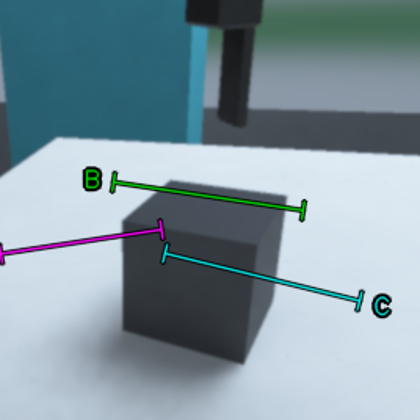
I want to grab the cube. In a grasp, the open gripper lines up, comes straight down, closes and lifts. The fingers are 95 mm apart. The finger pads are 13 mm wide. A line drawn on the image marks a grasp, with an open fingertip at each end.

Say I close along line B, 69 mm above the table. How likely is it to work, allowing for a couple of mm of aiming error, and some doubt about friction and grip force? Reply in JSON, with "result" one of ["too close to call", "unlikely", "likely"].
{"result": "unlikely"}
